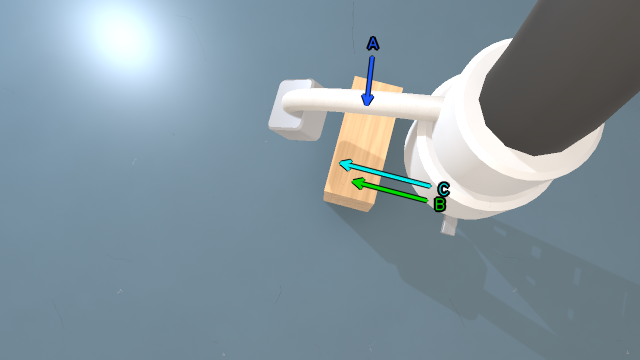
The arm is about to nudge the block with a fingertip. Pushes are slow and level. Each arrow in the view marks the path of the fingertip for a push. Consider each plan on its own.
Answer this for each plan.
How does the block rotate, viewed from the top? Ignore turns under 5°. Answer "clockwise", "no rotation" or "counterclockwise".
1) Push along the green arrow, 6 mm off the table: clockwise
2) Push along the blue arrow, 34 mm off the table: no rotation
